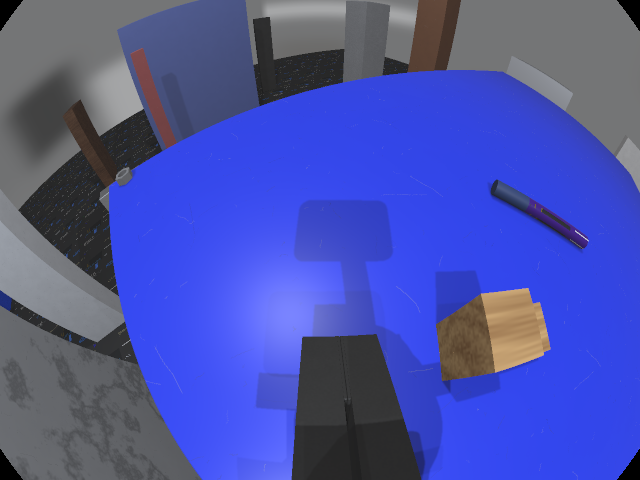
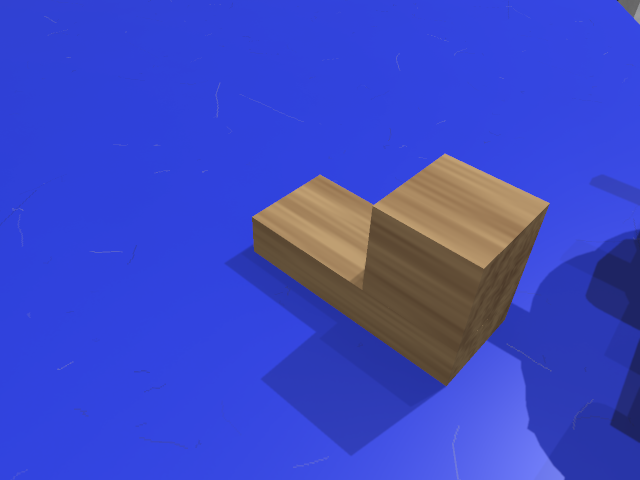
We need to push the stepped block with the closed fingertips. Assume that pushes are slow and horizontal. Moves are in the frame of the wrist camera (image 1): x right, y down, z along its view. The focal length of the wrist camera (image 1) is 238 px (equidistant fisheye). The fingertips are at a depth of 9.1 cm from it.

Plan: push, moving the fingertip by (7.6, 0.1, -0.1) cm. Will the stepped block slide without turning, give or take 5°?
Yes.
